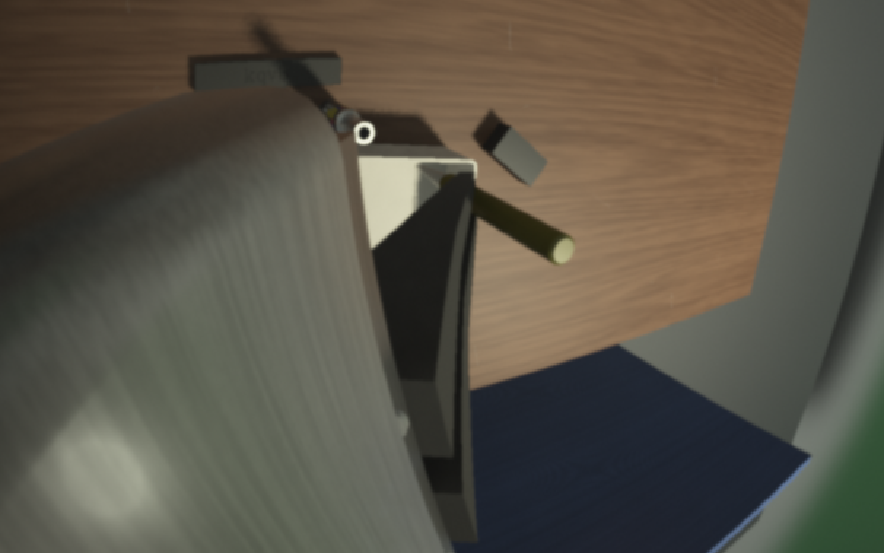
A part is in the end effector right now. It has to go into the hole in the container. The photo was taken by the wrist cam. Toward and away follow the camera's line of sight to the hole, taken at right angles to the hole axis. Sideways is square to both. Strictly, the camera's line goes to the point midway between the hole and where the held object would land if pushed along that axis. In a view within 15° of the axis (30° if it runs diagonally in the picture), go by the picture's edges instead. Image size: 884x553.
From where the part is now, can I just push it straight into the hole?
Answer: Yes. It's lined up and straight, so push it straight in.
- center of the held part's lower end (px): (417, 165)
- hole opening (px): (364, 133)
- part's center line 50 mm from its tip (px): (472, 198)
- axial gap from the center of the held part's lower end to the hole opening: 79.5 mm
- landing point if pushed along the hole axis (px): (364, 132)
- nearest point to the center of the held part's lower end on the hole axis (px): (417, 166)
